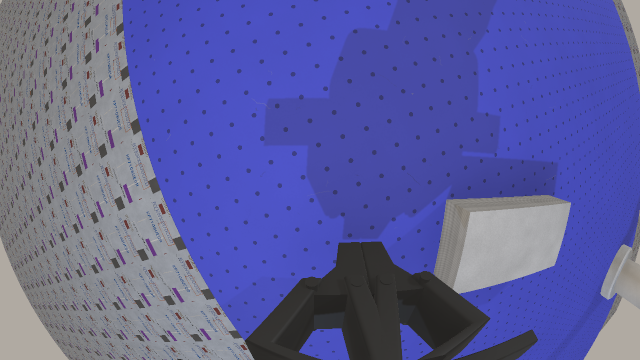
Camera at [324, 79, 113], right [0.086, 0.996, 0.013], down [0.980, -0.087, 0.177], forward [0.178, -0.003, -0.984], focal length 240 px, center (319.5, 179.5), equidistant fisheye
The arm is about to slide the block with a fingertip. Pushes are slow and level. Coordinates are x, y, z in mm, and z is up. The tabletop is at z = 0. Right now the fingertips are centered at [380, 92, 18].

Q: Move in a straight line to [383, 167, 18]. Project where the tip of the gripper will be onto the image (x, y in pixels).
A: [491, 241]

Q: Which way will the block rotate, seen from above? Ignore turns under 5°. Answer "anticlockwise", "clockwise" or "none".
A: none
